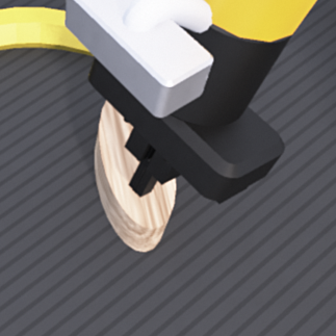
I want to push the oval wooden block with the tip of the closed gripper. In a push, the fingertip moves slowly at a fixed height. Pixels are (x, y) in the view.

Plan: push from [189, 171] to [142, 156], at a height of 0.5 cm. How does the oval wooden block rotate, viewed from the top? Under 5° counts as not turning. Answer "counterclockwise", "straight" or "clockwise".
counterclockwise
